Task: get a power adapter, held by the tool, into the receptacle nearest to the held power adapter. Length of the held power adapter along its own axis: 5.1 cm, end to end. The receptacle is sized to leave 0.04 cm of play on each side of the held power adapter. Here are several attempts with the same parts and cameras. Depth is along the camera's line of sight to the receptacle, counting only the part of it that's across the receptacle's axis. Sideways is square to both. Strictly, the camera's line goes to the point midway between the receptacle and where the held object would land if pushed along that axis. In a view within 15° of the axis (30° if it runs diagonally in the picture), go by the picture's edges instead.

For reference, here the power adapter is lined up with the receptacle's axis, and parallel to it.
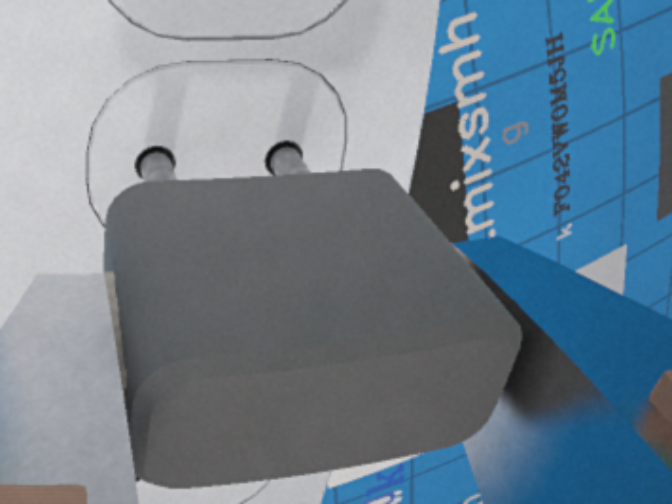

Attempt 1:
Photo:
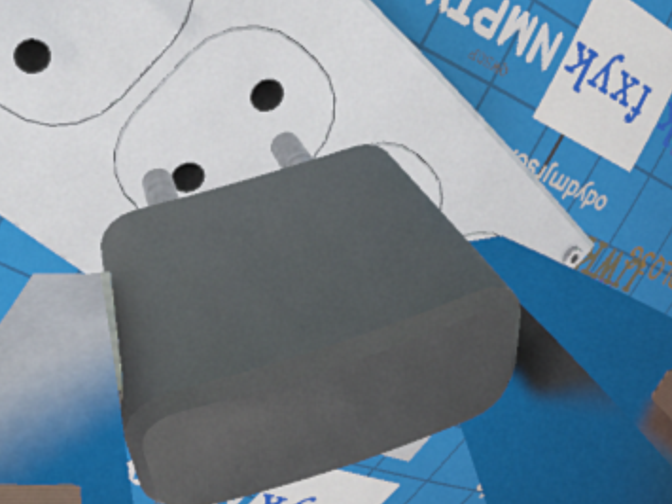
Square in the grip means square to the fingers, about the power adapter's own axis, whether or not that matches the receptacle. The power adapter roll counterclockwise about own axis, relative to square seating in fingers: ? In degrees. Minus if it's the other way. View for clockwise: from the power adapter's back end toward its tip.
15.0
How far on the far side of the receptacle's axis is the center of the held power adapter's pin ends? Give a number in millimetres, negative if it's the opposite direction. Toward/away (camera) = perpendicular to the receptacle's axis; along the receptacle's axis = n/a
-6
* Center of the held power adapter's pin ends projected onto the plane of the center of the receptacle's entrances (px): [198, 117]
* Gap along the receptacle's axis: 16 mm

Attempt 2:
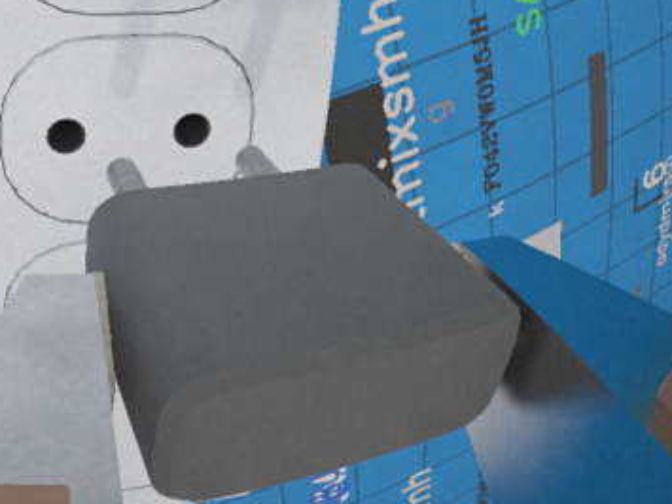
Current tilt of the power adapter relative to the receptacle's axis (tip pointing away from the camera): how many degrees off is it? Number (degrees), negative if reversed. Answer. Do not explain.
-1.8
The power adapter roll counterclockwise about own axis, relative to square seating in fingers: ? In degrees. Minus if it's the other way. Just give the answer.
0.0
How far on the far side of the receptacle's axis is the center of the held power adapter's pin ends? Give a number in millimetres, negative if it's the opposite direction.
4
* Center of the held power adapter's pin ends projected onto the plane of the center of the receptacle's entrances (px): [173, 140]
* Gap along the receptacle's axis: 8 mm

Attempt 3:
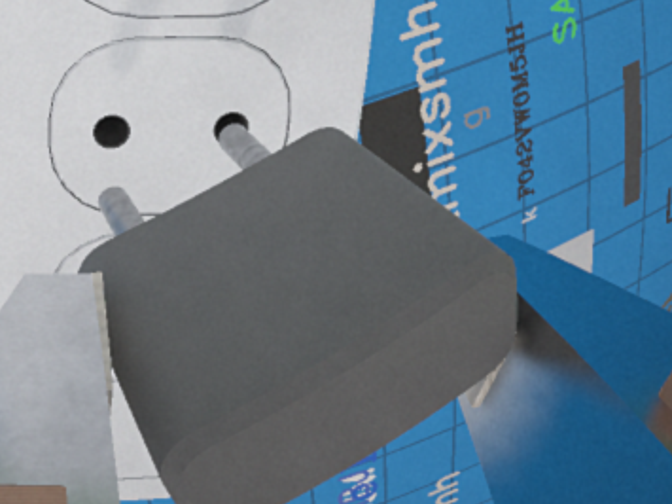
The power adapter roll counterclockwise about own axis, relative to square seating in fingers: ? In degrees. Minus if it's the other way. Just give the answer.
23.6
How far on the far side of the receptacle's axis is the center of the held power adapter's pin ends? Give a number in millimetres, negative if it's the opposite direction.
-1
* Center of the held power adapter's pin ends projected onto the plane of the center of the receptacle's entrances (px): [159, 130]
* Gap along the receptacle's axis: 13 mm
